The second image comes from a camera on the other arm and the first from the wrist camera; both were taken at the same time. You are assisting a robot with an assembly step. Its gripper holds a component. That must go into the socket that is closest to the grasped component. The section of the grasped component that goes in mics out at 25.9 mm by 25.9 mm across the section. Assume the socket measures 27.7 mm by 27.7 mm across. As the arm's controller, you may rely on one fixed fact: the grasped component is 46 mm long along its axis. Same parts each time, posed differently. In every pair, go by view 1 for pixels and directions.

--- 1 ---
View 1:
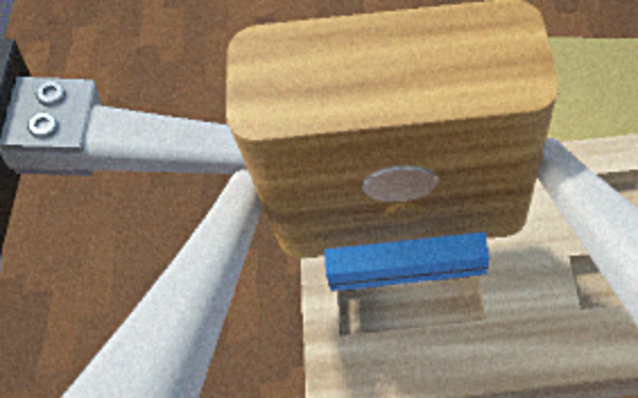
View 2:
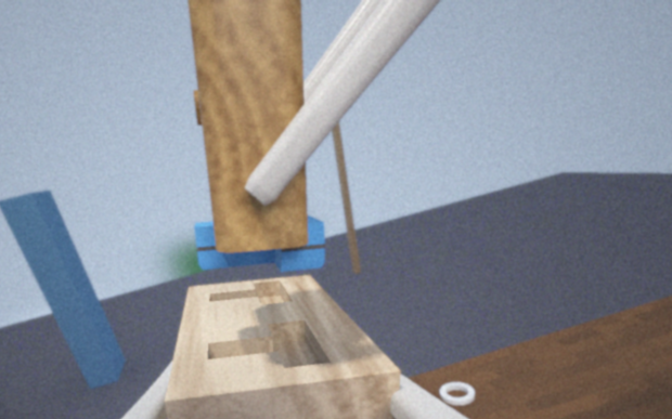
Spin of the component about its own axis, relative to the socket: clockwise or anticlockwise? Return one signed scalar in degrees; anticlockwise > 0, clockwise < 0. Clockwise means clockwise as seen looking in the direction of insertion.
0

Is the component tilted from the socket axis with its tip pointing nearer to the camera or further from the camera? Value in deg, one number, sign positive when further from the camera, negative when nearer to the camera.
0

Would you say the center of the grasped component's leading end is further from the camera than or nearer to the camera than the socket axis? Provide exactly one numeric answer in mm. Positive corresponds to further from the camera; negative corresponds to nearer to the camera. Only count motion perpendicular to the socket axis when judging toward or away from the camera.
0.0

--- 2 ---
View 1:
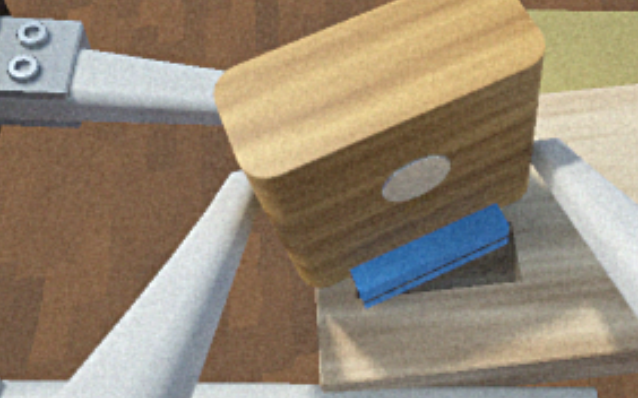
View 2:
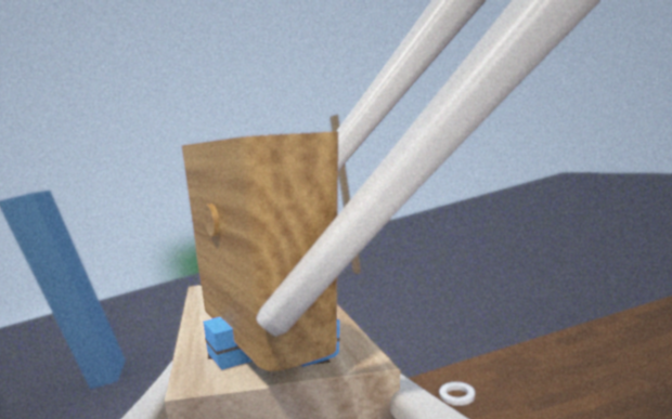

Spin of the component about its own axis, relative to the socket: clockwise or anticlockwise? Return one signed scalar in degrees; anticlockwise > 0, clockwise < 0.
18

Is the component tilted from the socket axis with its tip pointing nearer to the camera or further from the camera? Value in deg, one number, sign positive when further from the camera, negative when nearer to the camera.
0

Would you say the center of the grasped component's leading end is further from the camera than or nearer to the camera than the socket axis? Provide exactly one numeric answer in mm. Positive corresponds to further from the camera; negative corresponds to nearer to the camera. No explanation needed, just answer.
-0.1

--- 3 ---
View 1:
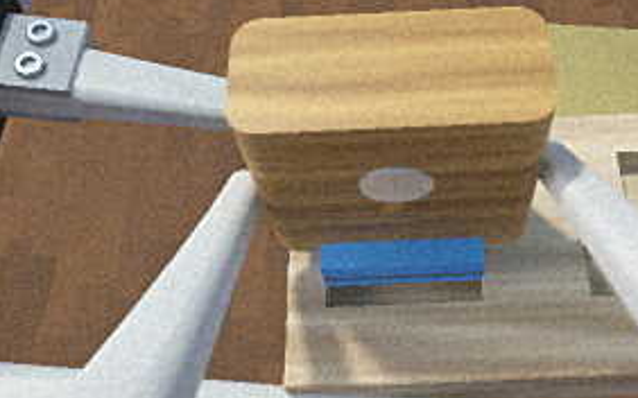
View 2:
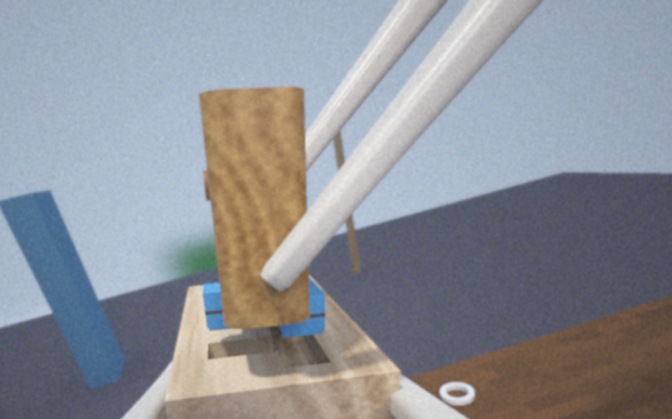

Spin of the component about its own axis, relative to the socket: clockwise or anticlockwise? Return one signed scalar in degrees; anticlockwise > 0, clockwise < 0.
0

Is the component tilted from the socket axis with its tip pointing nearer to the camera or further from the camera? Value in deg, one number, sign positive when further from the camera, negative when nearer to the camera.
0

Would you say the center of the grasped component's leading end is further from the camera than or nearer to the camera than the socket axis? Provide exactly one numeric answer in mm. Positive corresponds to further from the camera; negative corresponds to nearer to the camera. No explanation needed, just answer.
0.1
